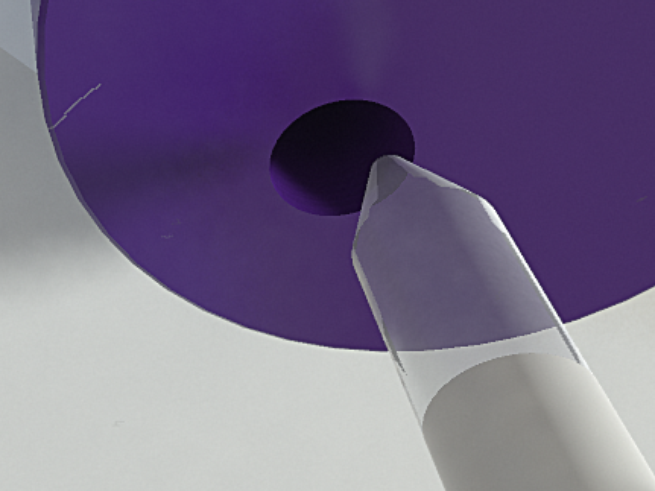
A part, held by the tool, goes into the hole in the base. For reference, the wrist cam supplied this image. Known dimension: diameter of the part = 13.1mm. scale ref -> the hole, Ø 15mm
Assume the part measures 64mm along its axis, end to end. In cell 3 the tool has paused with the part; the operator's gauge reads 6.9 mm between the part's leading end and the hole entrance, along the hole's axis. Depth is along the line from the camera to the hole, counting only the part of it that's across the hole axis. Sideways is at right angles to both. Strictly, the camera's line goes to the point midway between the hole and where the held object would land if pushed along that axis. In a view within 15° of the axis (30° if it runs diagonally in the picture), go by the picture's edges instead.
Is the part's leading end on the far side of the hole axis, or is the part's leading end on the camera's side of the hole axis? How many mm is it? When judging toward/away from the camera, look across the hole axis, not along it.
2 mm to the camera's side
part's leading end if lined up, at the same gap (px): (359, 199)
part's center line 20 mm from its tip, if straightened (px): (457, 307)
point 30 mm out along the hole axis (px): (435, 365)
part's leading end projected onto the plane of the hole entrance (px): (368, 129)
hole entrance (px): (341, 159)
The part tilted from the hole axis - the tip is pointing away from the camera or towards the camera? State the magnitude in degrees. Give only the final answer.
0°
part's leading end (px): (387, 168)
